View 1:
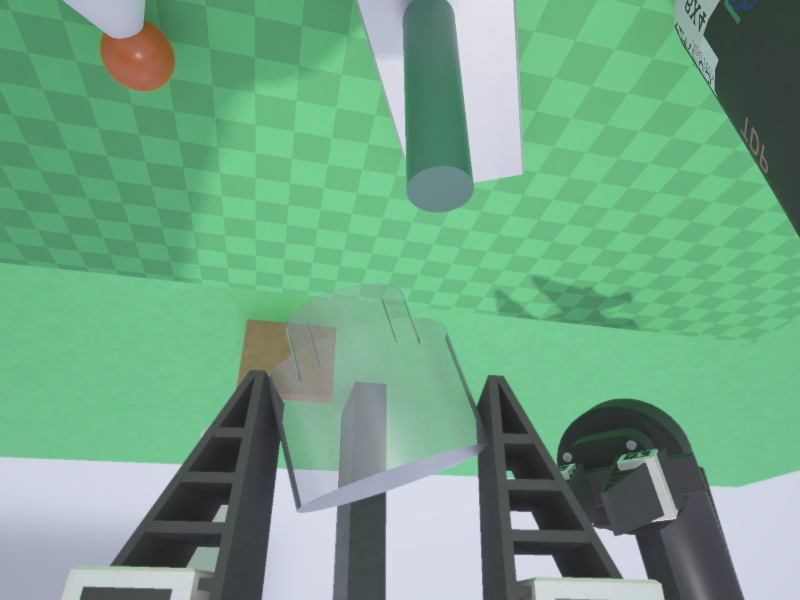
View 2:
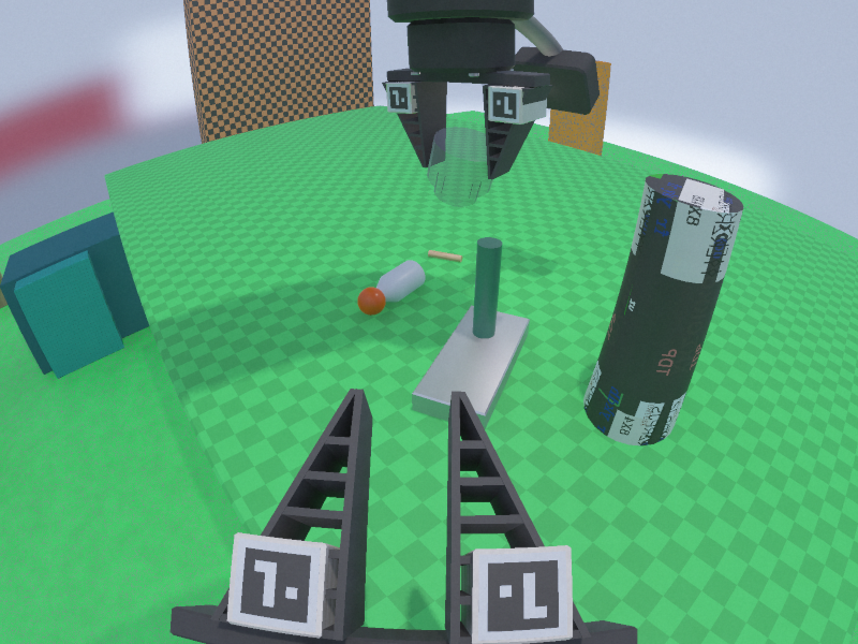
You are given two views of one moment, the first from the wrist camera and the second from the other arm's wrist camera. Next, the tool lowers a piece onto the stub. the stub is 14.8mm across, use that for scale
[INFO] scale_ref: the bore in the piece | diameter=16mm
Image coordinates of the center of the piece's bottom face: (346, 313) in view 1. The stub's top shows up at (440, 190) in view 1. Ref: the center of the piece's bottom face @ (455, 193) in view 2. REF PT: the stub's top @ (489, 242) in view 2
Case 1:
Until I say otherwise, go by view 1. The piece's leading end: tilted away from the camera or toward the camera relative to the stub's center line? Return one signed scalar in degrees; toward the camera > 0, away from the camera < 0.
7

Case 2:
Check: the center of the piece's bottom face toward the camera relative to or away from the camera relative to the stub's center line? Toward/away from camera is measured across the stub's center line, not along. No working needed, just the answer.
Away

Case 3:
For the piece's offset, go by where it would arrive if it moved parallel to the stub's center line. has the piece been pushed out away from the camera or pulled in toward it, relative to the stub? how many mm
pushed out away from the camera, 6.5 mm

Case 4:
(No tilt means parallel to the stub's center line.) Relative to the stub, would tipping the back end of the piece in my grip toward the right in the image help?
No

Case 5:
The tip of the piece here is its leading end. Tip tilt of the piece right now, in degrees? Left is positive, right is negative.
+17°

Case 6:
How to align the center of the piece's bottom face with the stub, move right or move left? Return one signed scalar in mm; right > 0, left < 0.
20.1

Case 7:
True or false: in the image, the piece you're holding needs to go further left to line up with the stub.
False
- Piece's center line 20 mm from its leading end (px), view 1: (374, 407)
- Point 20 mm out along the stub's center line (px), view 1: (445, 265)
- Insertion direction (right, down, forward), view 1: [-0.01, -0.85, 0.52]
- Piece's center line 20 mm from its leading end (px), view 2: (462, 164)
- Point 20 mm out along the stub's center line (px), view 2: (491, 210)
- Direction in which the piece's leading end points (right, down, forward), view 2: [-0.16, 0.62, 0.77]
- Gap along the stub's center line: 27.3 mm
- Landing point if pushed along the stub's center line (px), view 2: (454, 237)
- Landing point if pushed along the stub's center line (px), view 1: (351, 210)

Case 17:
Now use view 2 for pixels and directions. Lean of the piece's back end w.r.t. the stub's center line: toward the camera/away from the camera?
Toward

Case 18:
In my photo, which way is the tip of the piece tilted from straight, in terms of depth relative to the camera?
Away from the camera
